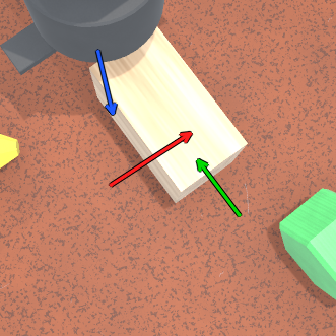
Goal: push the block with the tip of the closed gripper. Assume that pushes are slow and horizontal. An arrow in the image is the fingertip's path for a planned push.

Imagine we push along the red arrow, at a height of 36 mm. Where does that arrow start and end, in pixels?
From [110, 184] to [190, 133]

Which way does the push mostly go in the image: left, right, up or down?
right

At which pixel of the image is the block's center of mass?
[165, 118]

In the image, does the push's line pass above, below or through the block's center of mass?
Below it

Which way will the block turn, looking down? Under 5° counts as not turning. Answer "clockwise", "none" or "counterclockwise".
counterclockwise
